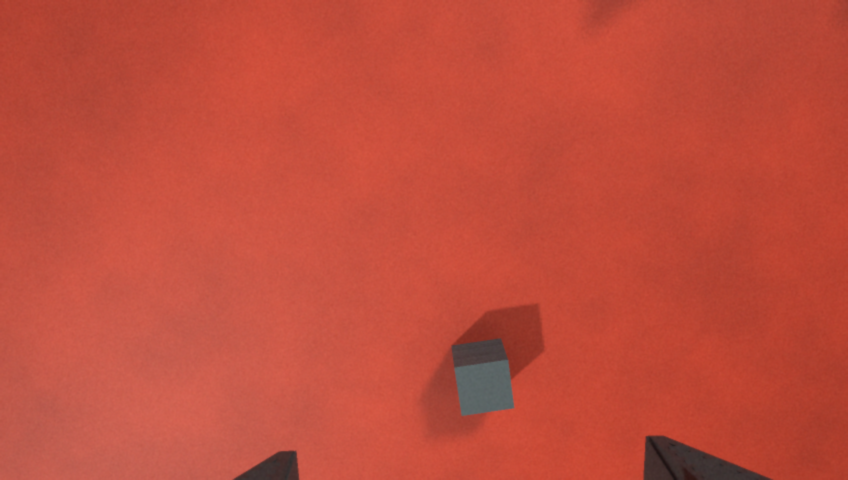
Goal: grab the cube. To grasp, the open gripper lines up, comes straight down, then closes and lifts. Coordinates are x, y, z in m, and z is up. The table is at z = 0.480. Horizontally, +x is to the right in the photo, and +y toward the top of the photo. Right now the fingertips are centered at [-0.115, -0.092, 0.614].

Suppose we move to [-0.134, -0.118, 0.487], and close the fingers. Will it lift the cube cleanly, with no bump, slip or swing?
No
